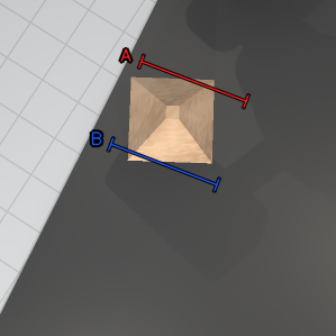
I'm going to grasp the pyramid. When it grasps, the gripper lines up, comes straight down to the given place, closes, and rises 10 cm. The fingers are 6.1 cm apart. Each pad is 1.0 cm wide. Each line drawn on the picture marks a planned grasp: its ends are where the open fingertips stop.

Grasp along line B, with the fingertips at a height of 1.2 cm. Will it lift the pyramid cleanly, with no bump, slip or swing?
No.
